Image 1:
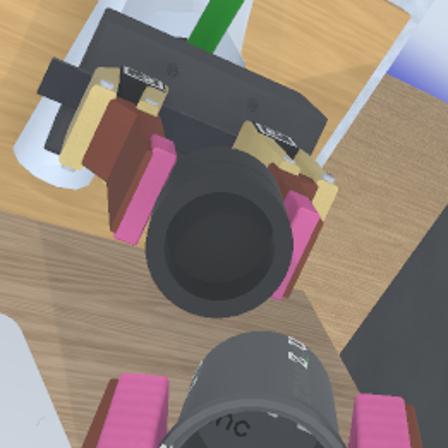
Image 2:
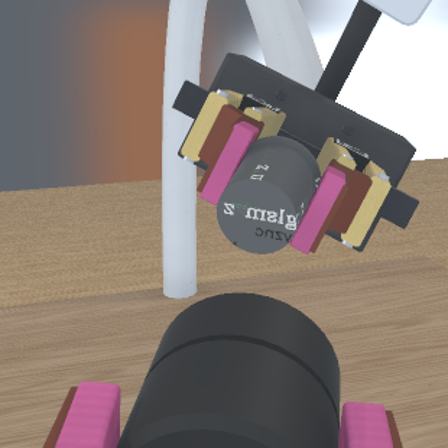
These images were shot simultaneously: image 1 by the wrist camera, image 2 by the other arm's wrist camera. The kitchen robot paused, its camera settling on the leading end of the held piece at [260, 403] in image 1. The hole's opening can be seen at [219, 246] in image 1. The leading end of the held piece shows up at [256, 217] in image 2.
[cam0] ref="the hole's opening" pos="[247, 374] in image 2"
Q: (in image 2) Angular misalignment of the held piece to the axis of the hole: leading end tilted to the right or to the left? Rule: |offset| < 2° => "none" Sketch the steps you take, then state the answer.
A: Leading end at [256, 217]
20 mm back along its center line: [271, 188]
If it were straight, that would be at [264, 188]
The difference has a component of 7.3 px to the right
At about 3.19 px/mm, that's 7.3 / 3.19 = 2.3 mm
Its tail end leans asin(2.3 / 20) = 7° that way, so its leading end points to the left
Answer: left
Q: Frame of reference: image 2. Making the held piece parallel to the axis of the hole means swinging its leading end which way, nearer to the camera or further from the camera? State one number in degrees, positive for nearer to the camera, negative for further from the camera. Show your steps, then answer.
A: Leading end at [256, 217]
20 mm back along its center line: [271, 188]
If it were straight, that would be at [264, 188]
The difference has a component of 2.3 px nearer to the camera
At about 2.92 px/mm, that's 2.3 / 2.92 = 0.8 mm
Its tail end leans asin(0.8 / 20) = 2° that way, so its leading end points further from the camera
Answer: 2
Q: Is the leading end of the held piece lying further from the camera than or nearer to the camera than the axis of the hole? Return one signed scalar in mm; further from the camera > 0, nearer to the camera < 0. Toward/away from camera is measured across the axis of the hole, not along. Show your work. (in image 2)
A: Image 2: leading end at [256, 217], hole at [247, 374]
Image 1: leading end at [260, 403], hole at [219, 246]
Let g be the gap along the axis, d the offset away from image 2's camera, and s the offset to the right in image 2
s ≈ -6.8 mm
In image 2 it looks 41.4 mm out along the axis: 0.63 g - 0.78 d - 0.03 s = 41.4
In image 1 it looks 25.1 mm out along the axis: 0.32 g + 0.9 d - 0.3 s = 25.1
Solving: g = 67.4 mm, d = 1.6 mm
Answer: 1.6
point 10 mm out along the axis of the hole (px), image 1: [220, 260]
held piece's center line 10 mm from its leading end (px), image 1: [258, 433]
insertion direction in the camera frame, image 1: [-0.10, -0.08, 0.99]
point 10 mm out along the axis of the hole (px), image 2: [254, 342]
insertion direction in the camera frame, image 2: [-0.13, 0.29, -0.95]
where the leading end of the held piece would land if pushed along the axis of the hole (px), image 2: [211, 371]
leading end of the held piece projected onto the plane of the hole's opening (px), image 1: [244, 260]
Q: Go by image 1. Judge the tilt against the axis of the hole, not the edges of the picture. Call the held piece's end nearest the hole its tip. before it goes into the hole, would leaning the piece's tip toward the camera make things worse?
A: no
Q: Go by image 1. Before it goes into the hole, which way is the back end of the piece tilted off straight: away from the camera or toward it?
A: The back end is tilted 4° toward the camera.
